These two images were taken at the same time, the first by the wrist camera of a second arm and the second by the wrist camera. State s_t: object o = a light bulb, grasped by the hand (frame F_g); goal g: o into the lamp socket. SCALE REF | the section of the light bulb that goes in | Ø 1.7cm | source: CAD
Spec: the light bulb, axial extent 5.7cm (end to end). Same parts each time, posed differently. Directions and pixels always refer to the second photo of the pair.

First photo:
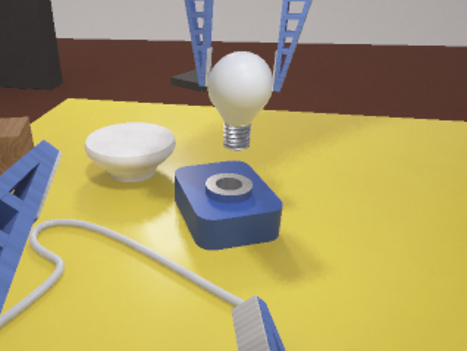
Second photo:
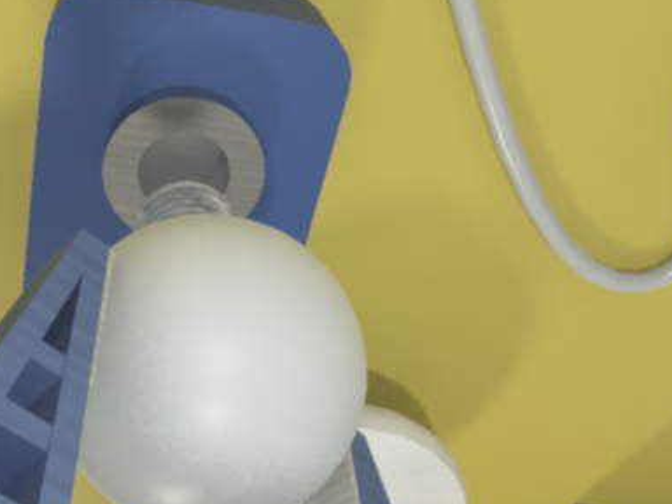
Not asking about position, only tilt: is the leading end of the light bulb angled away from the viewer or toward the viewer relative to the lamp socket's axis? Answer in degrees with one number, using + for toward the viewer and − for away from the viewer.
-2.3
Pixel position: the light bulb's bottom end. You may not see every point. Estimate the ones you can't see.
[185, 227]
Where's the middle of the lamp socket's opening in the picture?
[184, 174]
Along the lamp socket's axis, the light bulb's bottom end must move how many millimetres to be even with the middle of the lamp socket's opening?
30 mm

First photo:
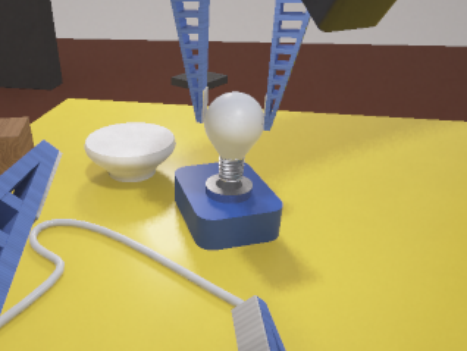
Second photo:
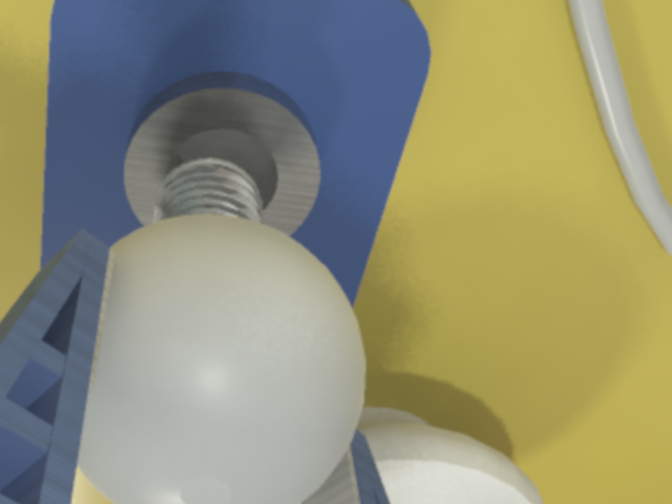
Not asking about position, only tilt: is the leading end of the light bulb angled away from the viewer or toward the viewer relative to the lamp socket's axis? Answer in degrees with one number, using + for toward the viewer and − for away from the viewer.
-0.3
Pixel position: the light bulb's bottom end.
[208, 202]
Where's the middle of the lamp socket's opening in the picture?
[221, 179]
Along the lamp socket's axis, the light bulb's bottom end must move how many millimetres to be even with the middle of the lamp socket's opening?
4 mm

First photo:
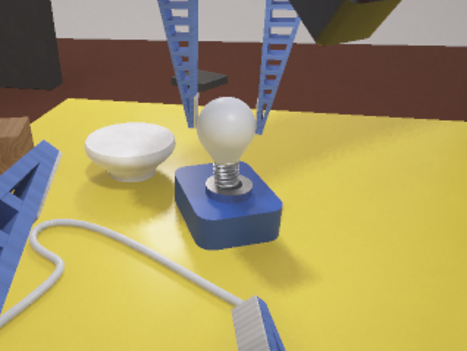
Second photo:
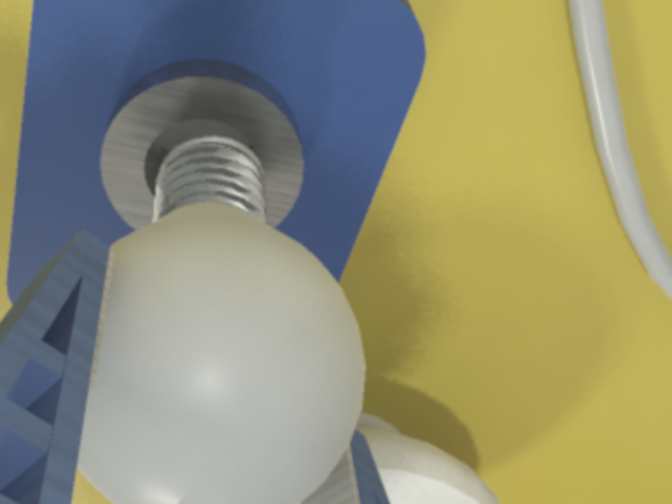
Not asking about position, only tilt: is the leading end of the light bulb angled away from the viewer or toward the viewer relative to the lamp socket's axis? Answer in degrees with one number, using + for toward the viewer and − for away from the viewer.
+5.0
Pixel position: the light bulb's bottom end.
[211, 178]
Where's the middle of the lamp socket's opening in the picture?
[201, 171]
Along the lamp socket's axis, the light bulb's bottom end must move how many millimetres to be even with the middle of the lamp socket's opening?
1 mm
